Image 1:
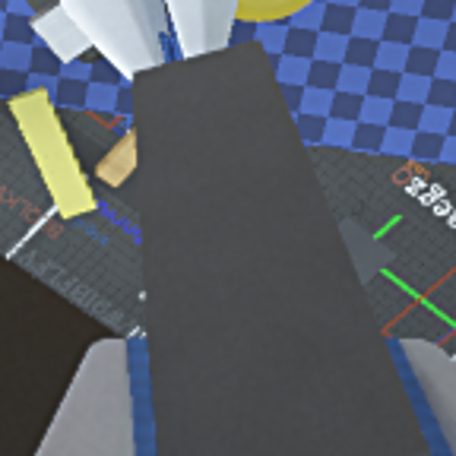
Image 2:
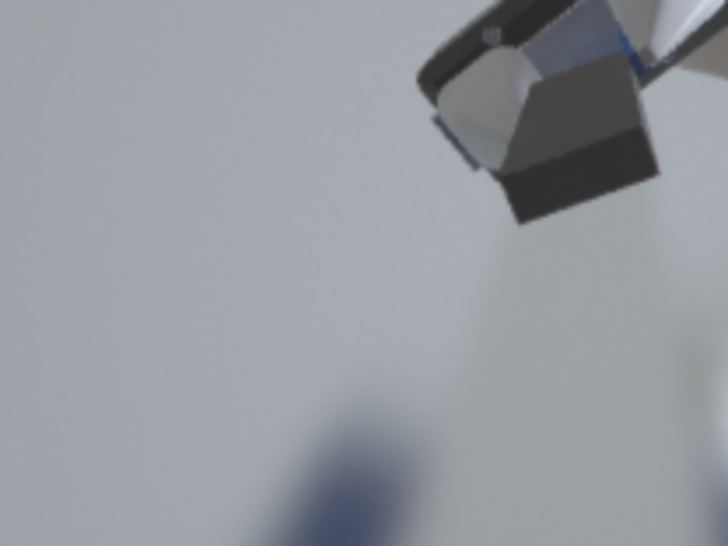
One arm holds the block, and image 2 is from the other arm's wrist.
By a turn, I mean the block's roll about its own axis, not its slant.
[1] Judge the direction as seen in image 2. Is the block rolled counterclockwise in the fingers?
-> No
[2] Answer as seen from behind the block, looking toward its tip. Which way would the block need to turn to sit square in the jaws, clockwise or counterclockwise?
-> Clockwise
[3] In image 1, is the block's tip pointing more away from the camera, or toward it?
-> Away
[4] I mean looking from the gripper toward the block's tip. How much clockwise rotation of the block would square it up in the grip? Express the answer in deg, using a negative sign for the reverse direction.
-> +17
